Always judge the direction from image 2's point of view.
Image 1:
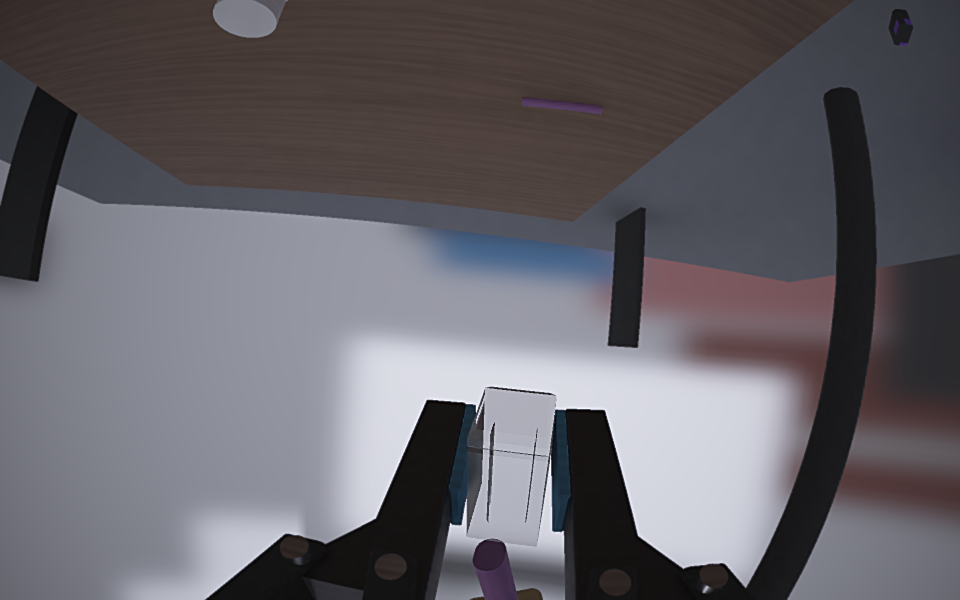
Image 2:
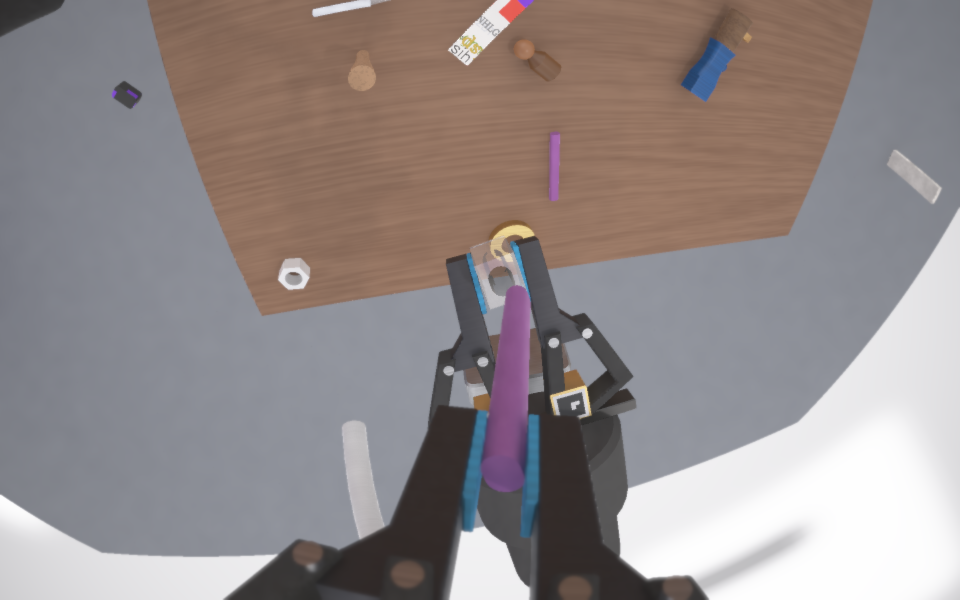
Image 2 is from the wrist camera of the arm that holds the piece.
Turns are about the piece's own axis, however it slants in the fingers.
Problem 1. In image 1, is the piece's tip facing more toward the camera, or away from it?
toward

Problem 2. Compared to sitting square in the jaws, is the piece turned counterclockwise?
yes
